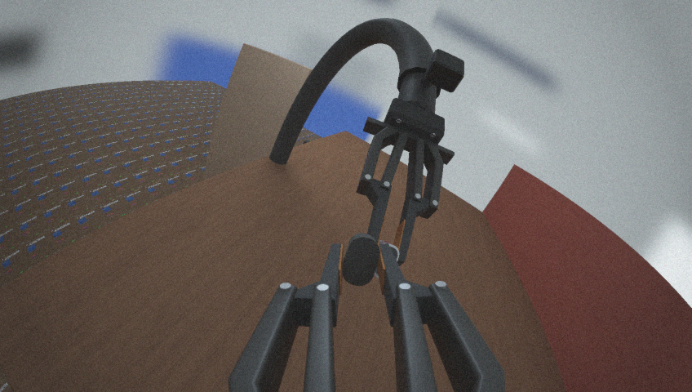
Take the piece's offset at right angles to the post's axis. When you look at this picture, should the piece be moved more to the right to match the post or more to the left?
right
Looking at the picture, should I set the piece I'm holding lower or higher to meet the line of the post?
lower
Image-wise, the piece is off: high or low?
High
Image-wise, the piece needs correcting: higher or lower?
Lower
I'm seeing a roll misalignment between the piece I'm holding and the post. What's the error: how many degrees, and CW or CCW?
2.5° CCW
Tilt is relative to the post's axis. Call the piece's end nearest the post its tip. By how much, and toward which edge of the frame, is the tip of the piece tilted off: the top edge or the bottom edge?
4.4° toward the top edge
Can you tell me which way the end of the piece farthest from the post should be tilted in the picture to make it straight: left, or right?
Right
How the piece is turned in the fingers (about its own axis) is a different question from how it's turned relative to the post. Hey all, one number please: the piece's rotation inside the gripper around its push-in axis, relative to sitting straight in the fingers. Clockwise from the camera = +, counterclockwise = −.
16.3°
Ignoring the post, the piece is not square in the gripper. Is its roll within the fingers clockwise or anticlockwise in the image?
Clockwise
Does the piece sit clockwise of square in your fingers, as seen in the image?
Yes
